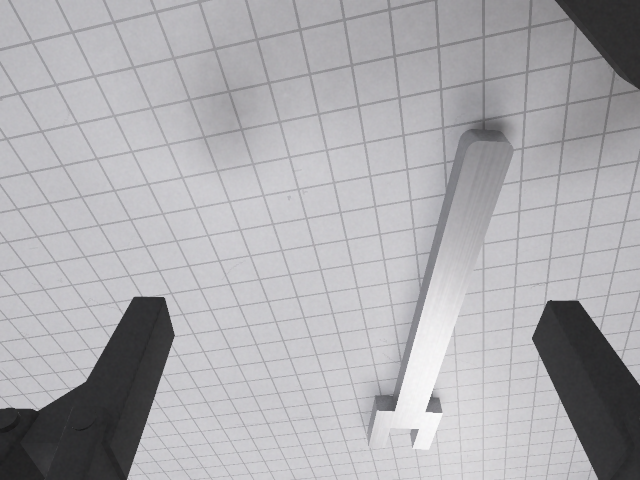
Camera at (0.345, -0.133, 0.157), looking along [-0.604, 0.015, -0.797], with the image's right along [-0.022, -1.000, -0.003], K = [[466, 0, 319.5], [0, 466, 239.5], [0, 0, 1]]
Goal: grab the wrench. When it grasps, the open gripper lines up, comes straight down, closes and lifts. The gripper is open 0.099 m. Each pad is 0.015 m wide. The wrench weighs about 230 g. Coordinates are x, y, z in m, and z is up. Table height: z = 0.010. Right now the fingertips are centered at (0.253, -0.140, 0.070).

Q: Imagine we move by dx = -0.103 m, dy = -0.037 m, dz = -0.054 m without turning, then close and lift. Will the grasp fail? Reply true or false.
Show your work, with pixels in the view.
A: Open fingertips: (319, 381) and (519, 382)
Their height above the table: 0.006 m
Way in: clear.
The fingers overlap it by 0.003 m from their tips.
Width at the pads: 0.015 m
Once gripped, the pads press on it head-on.
Weight: about 230 g
Center of mass: (427, 342), 0.029 m horizontally from the middle of where it's gripped
The pads can hold that.
Answer: false
